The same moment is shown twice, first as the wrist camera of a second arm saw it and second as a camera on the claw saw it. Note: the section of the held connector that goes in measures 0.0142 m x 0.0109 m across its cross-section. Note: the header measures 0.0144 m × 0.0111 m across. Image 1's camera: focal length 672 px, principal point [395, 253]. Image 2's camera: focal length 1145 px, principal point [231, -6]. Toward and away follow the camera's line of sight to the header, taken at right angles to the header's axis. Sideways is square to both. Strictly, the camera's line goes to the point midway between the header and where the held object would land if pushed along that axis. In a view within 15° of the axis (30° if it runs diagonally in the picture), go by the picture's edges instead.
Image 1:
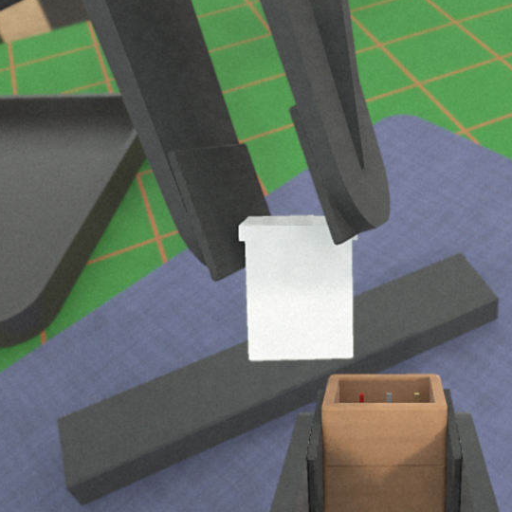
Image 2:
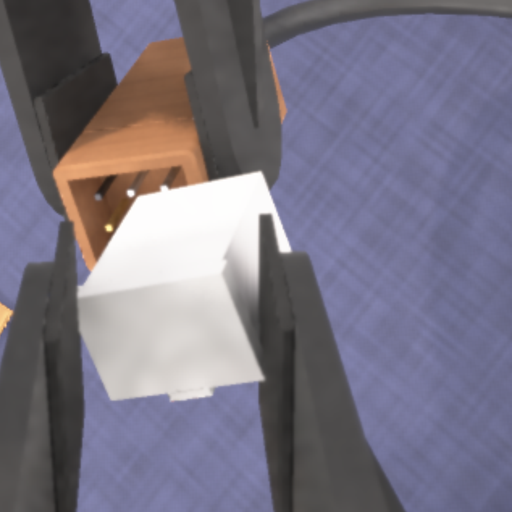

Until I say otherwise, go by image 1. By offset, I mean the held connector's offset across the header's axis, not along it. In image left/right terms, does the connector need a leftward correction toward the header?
No
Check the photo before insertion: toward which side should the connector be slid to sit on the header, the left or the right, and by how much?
The right, 12.0 mm
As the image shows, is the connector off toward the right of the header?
No
